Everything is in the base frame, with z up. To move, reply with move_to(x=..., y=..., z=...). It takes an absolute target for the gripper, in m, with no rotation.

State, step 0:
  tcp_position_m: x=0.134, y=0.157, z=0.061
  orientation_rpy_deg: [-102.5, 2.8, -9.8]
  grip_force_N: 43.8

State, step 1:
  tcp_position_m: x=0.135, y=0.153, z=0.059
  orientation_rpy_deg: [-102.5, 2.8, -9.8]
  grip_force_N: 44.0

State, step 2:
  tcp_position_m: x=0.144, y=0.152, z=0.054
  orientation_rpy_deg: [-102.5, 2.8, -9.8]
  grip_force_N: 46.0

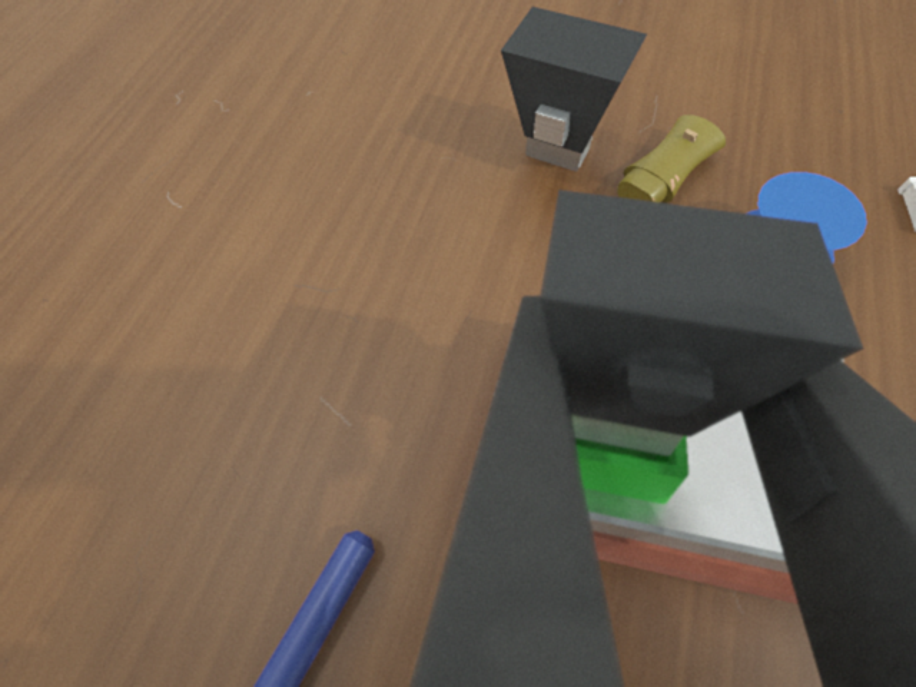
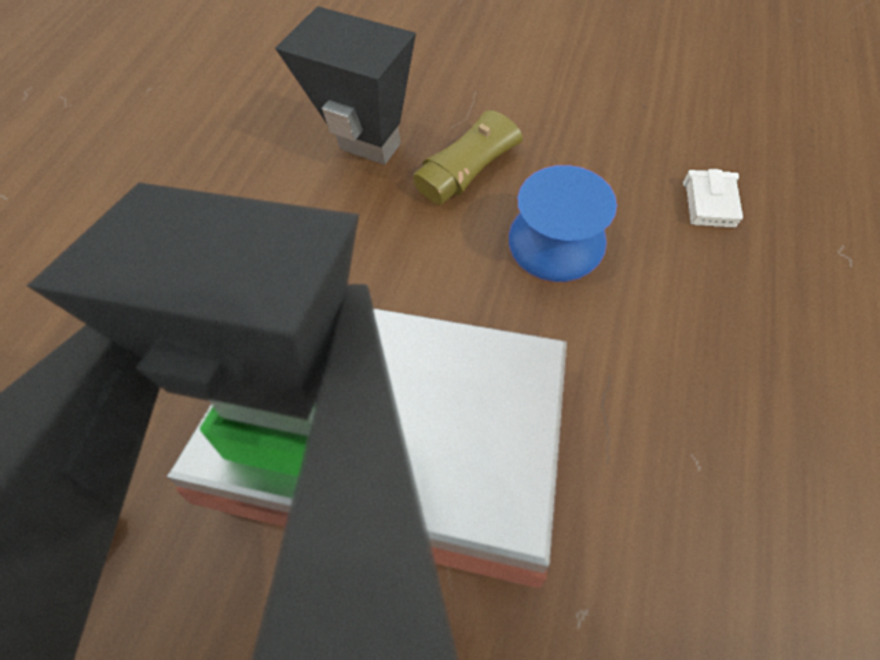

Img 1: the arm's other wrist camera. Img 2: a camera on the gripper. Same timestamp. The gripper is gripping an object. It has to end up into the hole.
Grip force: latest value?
46.0 N

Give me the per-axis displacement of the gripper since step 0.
x=0.010, y=-0.005, z=-0.007
